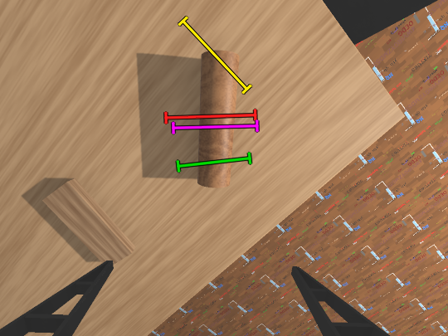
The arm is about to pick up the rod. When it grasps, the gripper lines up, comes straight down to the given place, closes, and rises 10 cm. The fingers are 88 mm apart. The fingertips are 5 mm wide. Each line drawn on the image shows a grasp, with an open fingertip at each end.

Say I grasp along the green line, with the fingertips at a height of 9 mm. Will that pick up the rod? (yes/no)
yes
